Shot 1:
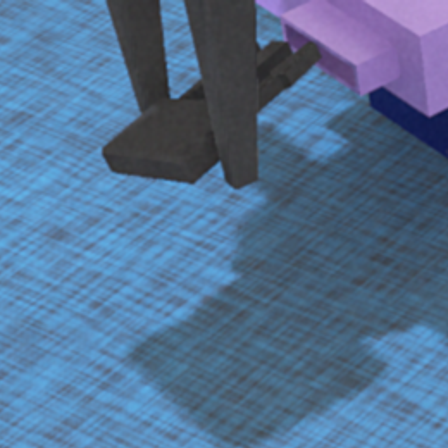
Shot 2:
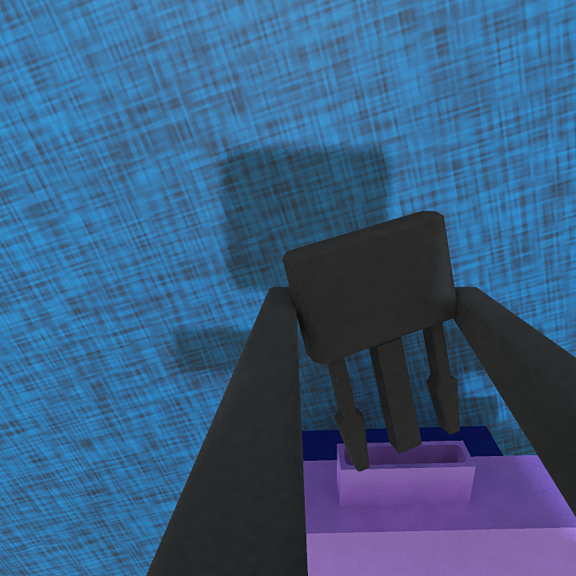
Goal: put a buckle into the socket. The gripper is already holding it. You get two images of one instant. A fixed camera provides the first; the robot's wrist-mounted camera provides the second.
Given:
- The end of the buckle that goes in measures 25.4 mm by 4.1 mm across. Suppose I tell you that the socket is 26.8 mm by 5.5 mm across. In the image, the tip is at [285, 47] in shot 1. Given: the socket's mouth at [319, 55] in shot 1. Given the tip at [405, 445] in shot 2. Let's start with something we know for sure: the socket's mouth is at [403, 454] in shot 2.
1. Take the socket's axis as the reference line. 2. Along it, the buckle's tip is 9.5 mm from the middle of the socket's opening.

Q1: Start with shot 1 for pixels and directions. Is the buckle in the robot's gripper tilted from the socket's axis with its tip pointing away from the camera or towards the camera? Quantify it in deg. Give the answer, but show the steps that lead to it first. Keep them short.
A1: If it were straight, the buckle would be seen about 65° from end-on
It's seen about 60° from end-on
Its rear end leans 65 - 60 = 5° towards the camera, so its tip points away from the camera
So: Away, 5°
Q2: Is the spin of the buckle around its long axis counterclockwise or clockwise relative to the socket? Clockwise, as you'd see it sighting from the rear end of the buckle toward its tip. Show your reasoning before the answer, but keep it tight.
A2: Across its tip, its midline runs from [281, 39] to [289, 55]
Matched to the socket, that would run from [283, 39] to [287, 54]
So it's rolled about 16° counterclockwise
So: Counterclockwise
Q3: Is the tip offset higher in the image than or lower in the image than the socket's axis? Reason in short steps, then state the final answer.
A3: Tip at [285, 47], socket at [319, 55]
Gap along the axis ≈ 9.5 mm
Pushed straight in, it lands at [320, 30]
Its miss has a component of 21.7 px up in the image
Scale that way ≈ 4.62 px/mm
Offset = 21.7 / 4.62 = 4.7 mm
So: Higher
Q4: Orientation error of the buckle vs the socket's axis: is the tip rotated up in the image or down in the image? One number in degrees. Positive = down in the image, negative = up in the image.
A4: -13
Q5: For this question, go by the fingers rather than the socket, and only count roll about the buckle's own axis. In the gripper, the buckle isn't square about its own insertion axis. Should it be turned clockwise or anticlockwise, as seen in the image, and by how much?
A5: clockwise, 15°
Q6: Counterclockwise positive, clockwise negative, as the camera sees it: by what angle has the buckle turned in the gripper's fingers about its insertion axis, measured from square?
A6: 15°
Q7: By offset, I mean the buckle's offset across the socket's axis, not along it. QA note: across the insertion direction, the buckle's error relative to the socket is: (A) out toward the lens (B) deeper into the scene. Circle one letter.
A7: A
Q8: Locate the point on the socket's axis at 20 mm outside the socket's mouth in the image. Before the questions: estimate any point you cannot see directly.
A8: [244, 90]
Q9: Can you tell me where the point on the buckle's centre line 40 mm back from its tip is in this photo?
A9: [159, 155]
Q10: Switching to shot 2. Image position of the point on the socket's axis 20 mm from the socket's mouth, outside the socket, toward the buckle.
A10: [410, 380]
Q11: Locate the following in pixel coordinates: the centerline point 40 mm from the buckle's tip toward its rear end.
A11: [367, 256]
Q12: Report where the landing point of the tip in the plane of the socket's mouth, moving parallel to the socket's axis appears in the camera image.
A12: [402, 480]
